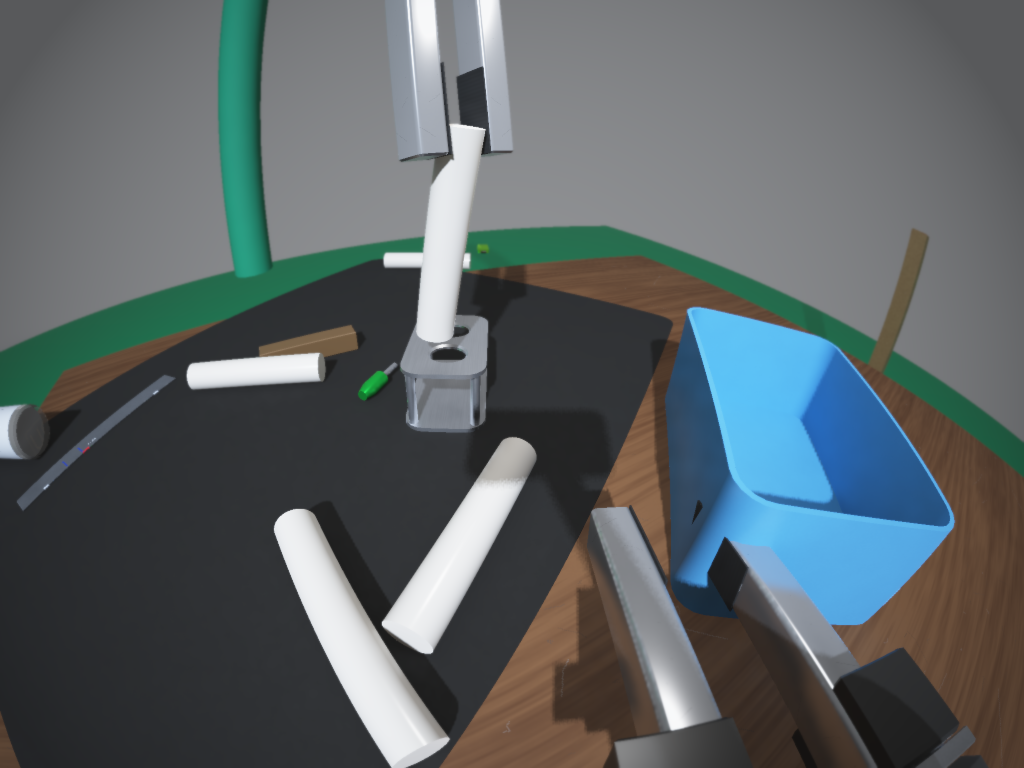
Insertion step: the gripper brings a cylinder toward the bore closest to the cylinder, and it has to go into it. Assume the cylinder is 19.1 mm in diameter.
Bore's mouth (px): [448, 353]
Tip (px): [434, 332]
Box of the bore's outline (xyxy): [429, 345, 466, 361]
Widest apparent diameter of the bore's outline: 36 px
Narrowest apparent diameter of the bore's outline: 17 px
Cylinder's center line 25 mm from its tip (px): [439, 288]
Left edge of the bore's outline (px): [429, 353]
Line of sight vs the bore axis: 63°
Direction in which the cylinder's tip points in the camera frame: [-0.18, 0.75, 0.63]
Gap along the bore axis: 15.0 mm
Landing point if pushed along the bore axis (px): [435, 358]

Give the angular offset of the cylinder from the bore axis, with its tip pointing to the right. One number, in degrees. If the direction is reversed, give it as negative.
-7

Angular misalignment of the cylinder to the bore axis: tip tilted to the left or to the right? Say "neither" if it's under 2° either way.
Left

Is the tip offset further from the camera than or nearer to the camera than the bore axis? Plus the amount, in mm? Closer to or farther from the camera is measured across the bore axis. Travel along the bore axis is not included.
5.2 mm nearer

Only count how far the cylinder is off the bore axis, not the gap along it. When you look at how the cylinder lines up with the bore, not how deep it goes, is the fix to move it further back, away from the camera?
Yes

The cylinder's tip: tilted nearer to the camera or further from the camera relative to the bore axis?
Further
